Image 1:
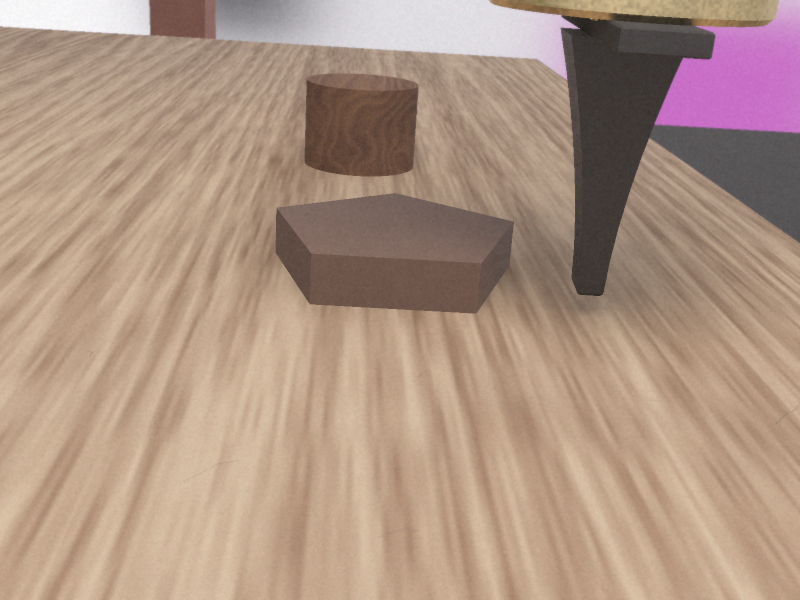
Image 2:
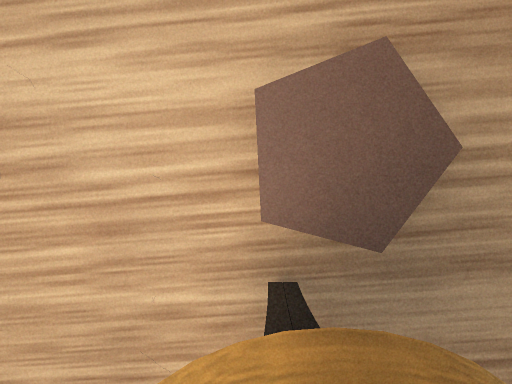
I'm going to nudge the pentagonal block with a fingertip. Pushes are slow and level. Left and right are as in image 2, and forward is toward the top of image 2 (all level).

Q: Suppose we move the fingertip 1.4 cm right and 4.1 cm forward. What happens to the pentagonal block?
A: It slides along with almost no turn.

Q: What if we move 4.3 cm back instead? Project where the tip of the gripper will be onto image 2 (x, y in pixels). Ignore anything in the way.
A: (281, 375)
